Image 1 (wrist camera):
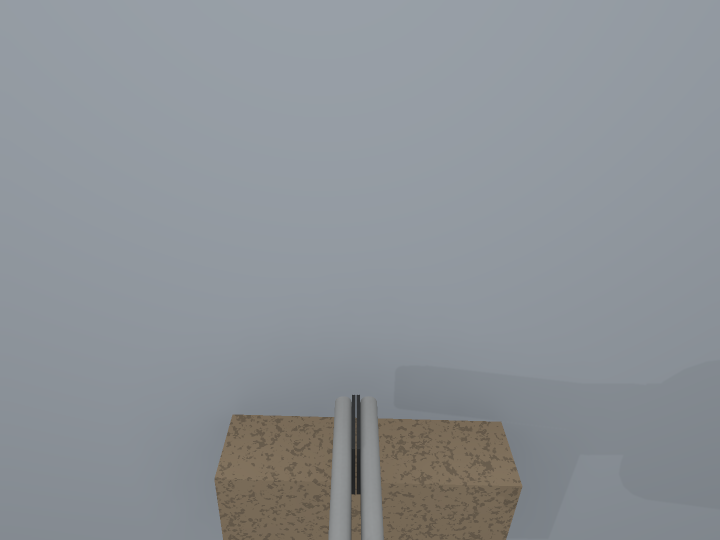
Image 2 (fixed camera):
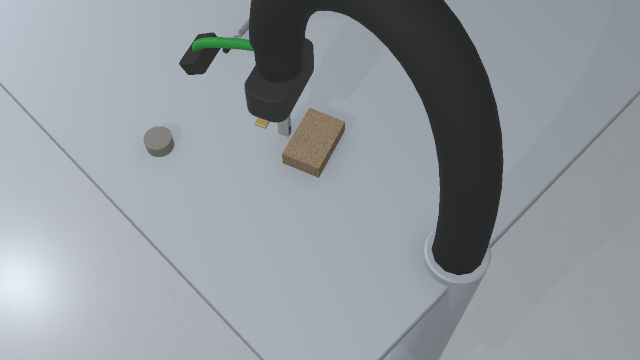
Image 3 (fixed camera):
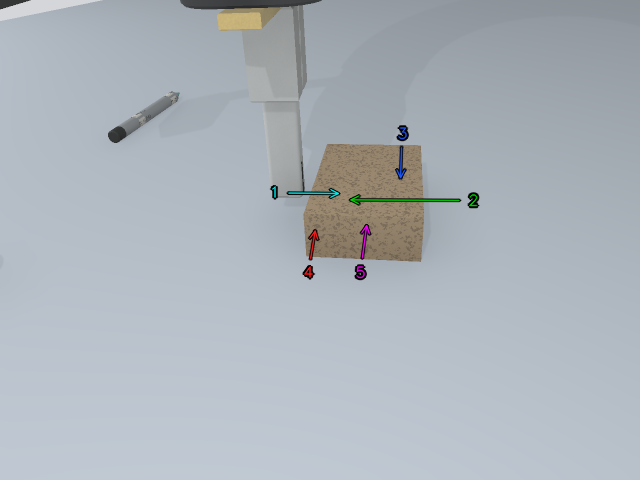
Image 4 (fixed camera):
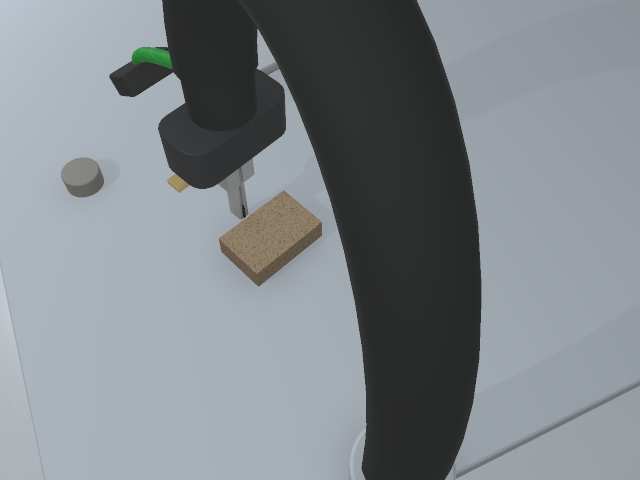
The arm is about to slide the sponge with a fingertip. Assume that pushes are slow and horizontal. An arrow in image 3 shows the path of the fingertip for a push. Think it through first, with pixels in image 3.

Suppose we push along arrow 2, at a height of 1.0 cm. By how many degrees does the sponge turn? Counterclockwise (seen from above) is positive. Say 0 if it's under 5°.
Center of mass: (368, 196)
Path: (459, 200) to (351, 199)
The line of the push goes through the center of mass.
That leaves almost no lever to turn it.
Answer: 0
